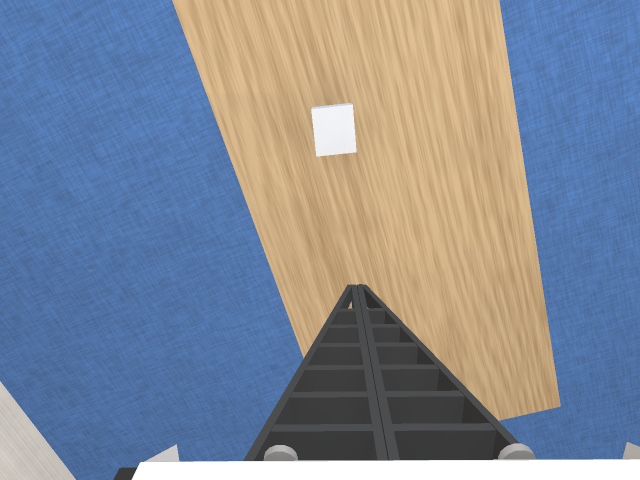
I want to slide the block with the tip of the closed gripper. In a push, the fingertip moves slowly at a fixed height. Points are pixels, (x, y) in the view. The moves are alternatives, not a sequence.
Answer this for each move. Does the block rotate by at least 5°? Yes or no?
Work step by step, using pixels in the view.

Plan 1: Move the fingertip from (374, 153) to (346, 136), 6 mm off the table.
Center of mass: (333, 128)
The line of the push goes through the center of mass.
The fingertip meets that side 37° from head-on, so it slides along it, and the force ends up left of the center of mass.
That turns it clockwise.
Answer: Yes

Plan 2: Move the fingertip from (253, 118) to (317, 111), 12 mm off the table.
Center of mass: (333, 128)
Looking along the push, its line passes 13 mm left of the center of mass.
Pushing on the left turns it clockwise.
Answer: Yes

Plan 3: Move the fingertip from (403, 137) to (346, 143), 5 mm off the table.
Center of mass: (333, 128)
Looking along the push, its line passes 13 mm left of the center of mass.
Pushing on the left turns it clockwise.
Answer: Yes

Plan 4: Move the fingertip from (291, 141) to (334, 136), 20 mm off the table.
Center of mass: (333, 128)
Looking along the push, its line passes 5 mm right of the center of mass.
Pushing on the right turns it counterclockwise.
Answer: Yes

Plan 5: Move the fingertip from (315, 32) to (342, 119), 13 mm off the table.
Center of mass: (333, 128)
Looking along the push, its line passes 8 mm left of the center of mass.
Pushing on the left turns it clockwise.
Answer: Yes
